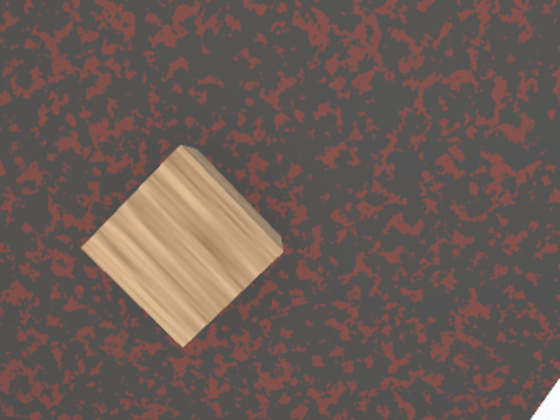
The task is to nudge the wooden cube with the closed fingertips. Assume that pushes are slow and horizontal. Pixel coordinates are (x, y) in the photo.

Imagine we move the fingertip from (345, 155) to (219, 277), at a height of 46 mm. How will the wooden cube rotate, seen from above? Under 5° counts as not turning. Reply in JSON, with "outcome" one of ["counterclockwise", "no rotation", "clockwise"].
{"outcome": "clockwise"}
